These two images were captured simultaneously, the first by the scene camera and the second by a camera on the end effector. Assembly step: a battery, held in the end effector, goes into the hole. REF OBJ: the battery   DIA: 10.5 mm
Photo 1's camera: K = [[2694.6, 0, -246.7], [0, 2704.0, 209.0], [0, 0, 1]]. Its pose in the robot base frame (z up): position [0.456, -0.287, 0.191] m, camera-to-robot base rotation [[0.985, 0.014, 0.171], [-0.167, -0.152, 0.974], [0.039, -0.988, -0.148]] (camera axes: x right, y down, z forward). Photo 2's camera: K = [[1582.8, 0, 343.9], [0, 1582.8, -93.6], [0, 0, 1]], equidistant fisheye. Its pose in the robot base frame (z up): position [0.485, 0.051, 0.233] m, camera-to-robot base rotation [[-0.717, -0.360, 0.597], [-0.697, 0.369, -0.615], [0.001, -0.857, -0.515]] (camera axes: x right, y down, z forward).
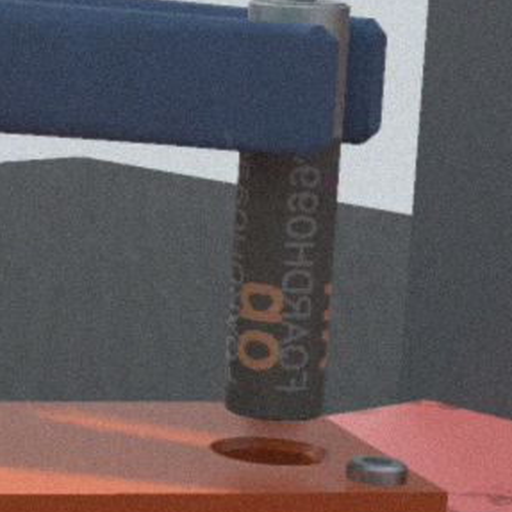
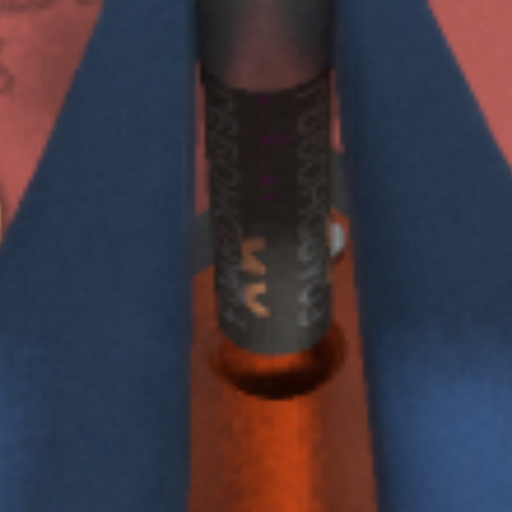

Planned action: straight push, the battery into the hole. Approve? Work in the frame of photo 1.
Yes. It's lined up and straight, so slide it straight in.
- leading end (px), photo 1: (272, 412)
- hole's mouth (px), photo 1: (270, 451)
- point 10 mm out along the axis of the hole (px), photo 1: (276, 359)
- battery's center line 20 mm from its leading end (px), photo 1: (284, 227)
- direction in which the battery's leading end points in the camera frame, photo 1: [-0.04, 0.99, 0.15]
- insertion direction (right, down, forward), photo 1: [-0.04, 0.99, 0.15]
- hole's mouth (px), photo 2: (276, 348)
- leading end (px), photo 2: (275, 316)
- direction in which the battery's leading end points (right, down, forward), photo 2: [0.00, 0.86, 0.52]
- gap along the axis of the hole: 4.3 mm
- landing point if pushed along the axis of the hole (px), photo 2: (276, 348)
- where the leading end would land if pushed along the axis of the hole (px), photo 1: (270, 450)
